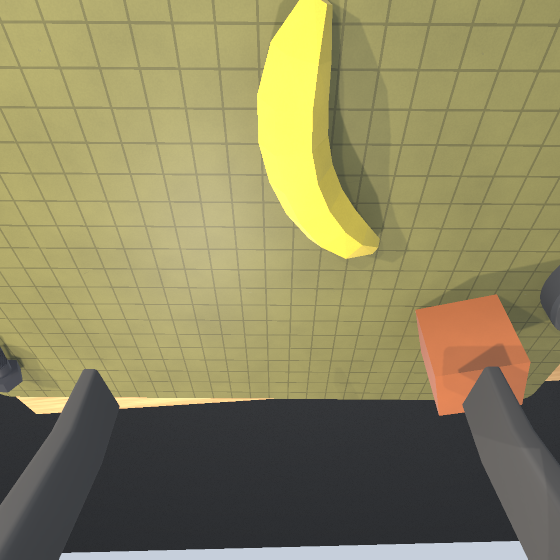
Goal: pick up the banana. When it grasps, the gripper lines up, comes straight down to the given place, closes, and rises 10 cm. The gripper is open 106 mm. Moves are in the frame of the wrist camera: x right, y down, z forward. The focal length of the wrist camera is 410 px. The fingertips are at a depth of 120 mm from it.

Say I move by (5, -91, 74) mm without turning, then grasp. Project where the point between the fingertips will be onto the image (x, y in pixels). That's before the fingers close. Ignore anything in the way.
(295, 154)

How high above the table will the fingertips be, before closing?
30 mm

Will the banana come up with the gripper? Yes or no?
No

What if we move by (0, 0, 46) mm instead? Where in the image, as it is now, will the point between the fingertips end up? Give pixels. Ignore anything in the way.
(286, 358)

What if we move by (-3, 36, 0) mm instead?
(278, 512)

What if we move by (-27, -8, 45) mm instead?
(220, 339)

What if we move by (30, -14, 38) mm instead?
(365, 326)

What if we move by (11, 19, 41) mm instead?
(315, 408)

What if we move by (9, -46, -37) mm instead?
(336, 210)

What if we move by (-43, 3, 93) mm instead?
(201, 346)

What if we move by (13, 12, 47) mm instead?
(317, 386)
